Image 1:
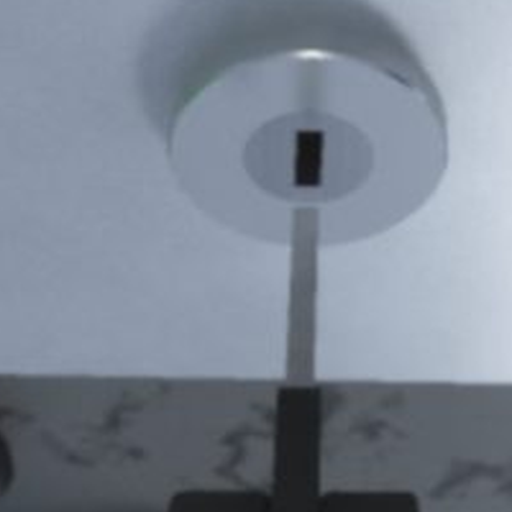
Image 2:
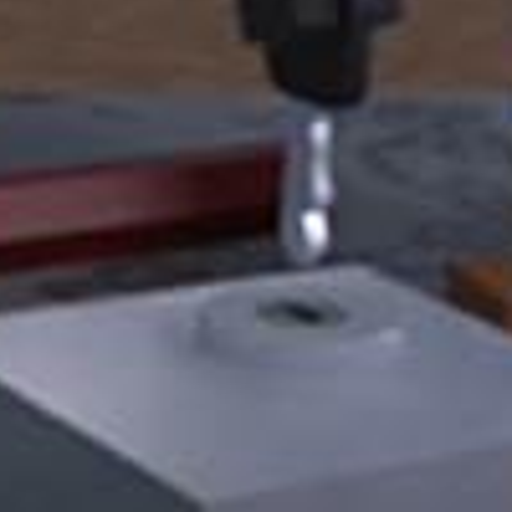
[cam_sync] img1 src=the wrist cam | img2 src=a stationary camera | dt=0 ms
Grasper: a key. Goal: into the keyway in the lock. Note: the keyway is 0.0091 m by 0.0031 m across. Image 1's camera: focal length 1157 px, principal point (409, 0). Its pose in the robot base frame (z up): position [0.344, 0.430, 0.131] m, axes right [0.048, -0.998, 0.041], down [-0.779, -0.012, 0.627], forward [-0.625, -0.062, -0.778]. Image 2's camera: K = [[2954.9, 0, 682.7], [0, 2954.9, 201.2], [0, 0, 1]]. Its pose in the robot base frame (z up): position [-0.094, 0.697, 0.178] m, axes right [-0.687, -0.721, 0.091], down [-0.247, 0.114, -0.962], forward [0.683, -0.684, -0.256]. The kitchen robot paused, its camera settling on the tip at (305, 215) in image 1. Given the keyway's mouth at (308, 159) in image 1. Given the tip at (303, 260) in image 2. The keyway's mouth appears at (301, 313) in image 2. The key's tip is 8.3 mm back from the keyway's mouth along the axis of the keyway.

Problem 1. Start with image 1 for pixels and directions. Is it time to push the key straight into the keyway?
Yes. It's lined up and straight, so guide it straight in.

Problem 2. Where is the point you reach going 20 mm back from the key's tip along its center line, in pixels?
(299, 382)

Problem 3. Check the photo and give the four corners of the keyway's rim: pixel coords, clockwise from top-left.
(296, 129), (324, 130), (320, 187), (293, 186)

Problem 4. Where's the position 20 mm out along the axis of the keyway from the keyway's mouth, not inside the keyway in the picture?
(303, 308)

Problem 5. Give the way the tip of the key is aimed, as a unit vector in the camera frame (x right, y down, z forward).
[-0.04, -0.63, 0.78]

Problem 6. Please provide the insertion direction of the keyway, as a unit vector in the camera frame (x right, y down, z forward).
[-0.04, -0.63, 0.78]

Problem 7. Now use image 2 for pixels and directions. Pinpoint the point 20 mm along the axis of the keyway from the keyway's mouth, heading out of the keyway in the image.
(309, 186)

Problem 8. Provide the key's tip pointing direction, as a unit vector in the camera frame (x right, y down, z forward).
[-0.09, 0.96, 0.26]

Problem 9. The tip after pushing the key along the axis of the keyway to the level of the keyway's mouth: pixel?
(300, 313)

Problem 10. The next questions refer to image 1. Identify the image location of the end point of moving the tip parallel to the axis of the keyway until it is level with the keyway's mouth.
(308, 158)
